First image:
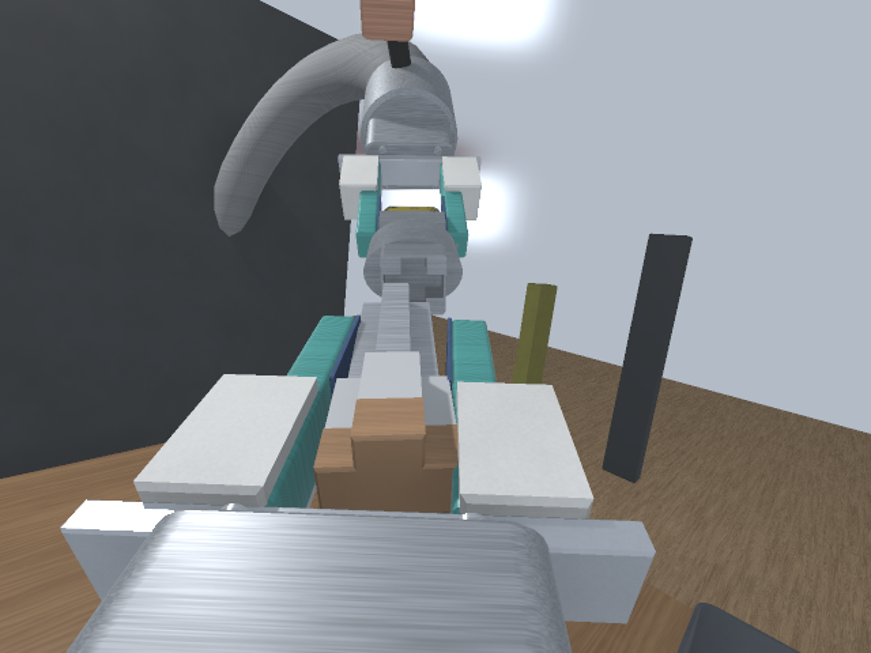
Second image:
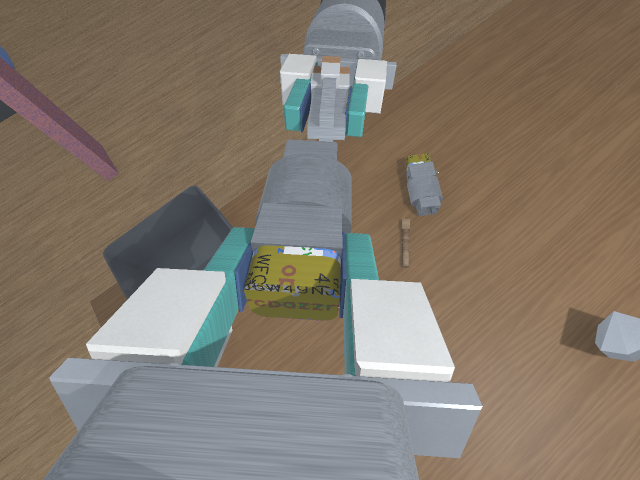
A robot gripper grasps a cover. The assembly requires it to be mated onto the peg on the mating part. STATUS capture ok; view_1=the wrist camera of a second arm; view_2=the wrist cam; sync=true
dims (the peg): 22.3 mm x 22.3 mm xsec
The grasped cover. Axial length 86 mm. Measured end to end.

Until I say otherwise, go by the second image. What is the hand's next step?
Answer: Move the cover 6.3 mm right and 1.4 mm towards the camera. Then guide it straight on.
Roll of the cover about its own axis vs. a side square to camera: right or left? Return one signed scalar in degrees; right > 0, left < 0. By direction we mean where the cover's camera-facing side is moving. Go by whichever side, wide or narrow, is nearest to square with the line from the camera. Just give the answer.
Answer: -7
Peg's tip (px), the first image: [396, 313]
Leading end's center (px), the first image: [413, 286]
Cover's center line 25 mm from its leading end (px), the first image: [413, 264]
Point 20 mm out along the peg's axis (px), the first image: [397, 290]
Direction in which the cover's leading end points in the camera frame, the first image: [0.06, 0.48, -0.88]
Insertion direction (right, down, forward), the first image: [0.07, 0.46, -0.89]
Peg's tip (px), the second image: [326, 133]
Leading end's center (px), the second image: [312, 161]
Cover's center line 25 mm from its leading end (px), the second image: [308, 192]
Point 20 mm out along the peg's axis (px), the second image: [324, 153]
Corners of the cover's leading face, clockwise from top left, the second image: [286, 139], [337, 141], [335, 182], [289, 179]
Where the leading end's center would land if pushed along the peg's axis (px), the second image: [315, 134]
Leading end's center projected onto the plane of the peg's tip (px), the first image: [415, 315]
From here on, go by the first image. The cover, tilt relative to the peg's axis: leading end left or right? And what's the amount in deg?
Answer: 0°
